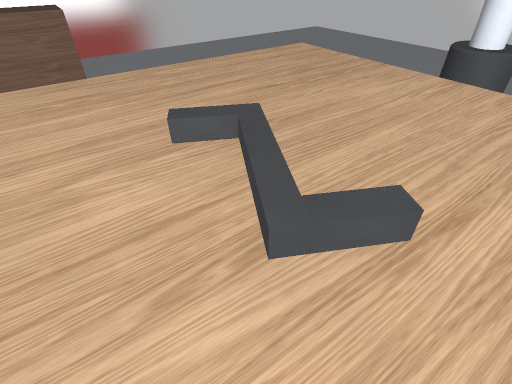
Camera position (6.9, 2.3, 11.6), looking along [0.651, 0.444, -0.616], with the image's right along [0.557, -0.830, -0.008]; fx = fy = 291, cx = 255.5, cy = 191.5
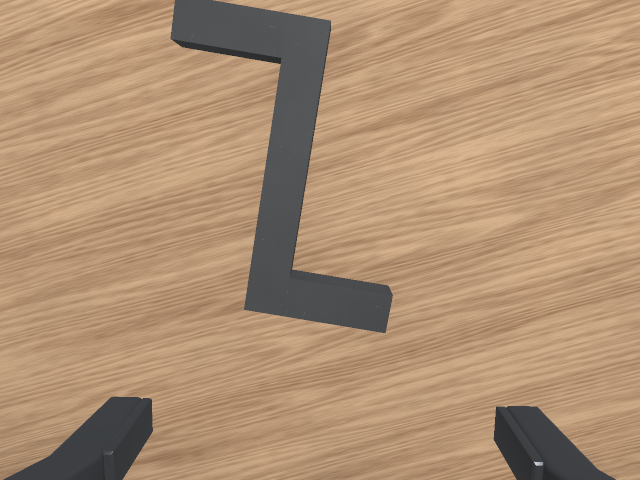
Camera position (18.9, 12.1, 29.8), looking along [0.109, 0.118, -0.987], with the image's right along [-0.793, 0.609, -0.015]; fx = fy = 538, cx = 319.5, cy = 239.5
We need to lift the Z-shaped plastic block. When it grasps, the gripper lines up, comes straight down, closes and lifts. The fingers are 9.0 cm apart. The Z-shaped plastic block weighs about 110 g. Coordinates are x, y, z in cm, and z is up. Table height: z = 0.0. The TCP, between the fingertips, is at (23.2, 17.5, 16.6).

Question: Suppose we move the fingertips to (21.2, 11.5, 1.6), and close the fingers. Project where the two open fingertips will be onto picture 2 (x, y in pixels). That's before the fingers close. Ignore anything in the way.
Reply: (199, 168) and (372, 171)

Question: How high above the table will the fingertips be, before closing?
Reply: 1.6 cm

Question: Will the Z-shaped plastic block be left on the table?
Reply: No.
